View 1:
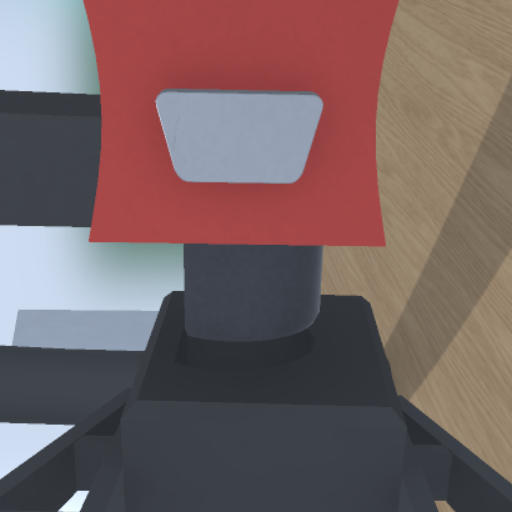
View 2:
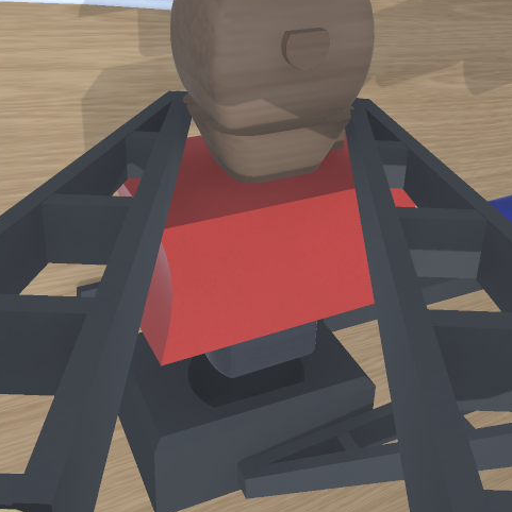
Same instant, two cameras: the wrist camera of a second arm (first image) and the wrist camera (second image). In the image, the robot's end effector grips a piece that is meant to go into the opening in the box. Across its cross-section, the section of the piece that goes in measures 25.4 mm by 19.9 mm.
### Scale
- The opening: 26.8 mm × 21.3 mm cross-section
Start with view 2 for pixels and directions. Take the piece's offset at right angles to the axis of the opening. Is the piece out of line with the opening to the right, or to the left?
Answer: right
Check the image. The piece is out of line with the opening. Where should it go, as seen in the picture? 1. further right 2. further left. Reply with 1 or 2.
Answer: 2
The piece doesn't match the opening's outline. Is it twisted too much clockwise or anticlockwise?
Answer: anticlockwise
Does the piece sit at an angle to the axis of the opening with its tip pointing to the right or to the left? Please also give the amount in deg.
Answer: 0 degrees
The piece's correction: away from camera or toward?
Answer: Toward the camera.
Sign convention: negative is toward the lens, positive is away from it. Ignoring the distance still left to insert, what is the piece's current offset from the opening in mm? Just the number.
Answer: 2.2
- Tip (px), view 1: (236, 313)
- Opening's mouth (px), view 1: (230, 338)
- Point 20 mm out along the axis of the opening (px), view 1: (232, 210)
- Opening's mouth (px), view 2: (246, 371)
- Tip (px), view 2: (259, 347)
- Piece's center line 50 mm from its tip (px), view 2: (266, 148)
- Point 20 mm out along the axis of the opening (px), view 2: (248, 299)
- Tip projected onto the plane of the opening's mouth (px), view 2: (258, 365)
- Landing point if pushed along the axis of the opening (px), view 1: (235, 346)
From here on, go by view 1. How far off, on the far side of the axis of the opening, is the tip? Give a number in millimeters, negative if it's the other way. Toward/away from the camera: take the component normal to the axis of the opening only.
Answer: -3.4
